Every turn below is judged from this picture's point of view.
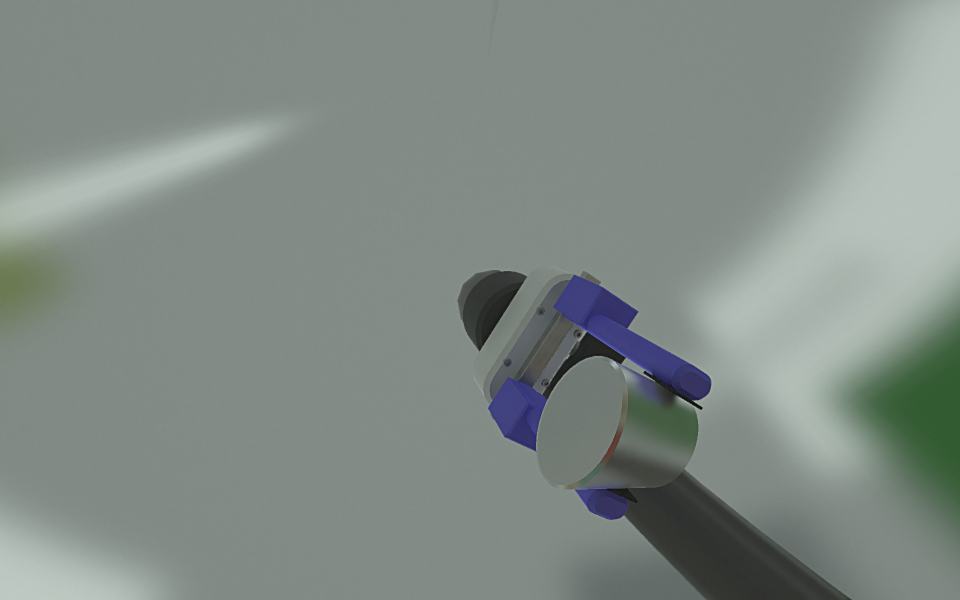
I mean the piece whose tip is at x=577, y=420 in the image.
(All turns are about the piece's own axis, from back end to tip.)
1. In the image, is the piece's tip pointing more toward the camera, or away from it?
toward

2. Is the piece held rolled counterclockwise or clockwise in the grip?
counterclockwise
